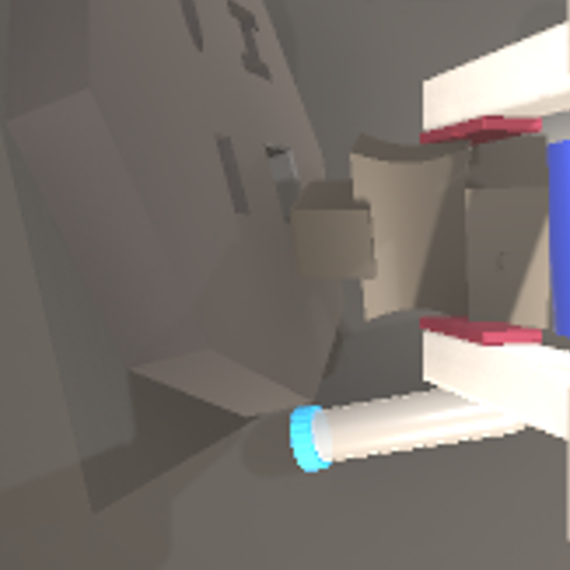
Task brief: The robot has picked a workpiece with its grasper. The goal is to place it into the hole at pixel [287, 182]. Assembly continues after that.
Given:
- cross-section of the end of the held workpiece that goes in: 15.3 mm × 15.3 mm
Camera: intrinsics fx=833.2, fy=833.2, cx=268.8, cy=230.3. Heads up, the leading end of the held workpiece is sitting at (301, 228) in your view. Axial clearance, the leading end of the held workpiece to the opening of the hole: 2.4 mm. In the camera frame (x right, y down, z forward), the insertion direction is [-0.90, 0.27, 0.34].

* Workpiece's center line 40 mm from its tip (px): (499, 228)

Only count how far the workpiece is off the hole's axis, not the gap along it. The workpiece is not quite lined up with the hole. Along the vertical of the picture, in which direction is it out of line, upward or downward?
Downward

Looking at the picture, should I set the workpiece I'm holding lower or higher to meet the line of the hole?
higher

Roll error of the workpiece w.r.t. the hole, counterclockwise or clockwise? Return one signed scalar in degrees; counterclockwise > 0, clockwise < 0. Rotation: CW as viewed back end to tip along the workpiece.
26

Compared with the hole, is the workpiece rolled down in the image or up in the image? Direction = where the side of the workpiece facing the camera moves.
Down

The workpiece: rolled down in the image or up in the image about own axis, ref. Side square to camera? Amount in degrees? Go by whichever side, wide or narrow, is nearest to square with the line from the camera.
Down, 25°
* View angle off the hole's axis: 72°

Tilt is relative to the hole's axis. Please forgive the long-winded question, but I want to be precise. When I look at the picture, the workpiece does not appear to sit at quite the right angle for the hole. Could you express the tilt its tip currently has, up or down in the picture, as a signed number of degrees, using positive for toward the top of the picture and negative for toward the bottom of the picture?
+16°

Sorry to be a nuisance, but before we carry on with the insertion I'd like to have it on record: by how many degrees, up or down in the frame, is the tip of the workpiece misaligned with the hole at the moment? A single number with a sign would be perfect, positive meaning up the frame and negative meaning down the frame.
+16°
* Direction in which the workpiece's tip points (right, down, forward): [-0.95, 0.00, 0.30]
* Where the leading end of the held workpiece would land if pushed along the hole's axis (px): (290, 231)

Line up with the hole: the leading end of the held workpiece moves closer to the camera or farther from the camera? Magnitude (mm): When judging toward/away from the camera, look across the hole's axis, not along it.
Can't tell exactly from this view: somewhere between 3.0 mm farther and 14.0 mm farther. I'd look again from closer, or from another side.

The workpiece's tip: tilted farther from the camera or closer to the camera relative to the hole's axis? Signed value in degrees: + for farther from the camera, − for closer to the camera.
-1

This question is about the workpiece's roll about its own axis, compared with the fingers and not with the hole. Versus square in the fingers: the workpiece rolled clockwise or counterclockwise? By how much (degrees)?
Counterclockwise, 25°
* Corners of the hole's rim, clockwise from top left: (265, 144), (290, 150), (308, 218), (285, 218)
